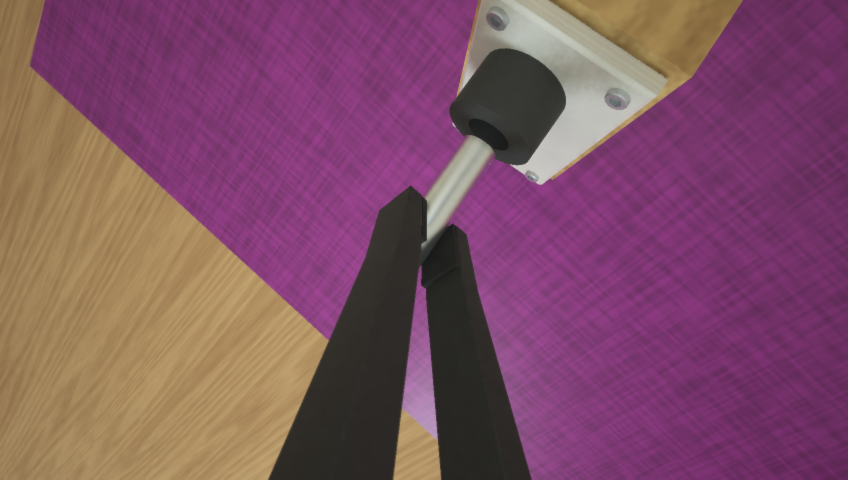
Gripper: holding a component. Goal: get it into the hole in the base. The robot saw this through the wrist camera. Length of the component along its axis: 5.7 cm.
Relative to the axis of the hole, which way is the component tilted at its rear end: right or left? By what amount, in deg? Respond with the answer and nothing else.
1° right
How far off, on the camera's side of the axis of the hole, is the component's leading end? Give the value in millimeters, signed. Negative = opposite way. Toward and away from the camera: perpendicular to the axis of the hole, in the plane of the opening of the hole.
-1
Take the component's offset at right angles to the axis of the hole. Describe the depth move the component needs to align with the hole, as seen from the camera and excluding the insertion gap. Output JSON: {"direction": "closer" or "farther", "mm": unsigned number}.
{"direction": "closer", "mm": 1}
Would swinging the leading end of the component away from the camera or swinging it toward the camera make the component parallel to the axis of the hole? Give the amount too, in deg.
1° toward
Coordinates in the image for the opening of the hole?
(488, 134)
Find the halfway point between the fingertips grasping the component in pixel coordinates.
(423, 223)
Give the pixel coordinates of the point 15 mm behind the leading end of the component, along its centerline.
(451, 187)
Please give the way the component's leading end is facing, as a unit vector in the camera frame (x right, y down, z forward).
[0.57, -0.82, 0.12]
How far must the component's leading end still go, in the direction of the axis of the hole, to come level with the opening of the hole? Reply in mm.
2 mm
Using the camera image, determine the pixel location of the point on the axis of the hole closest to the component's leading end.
(484, 140)
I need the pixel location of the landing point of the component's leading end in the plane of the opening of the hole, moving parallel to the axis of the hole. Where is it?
(487, 136)
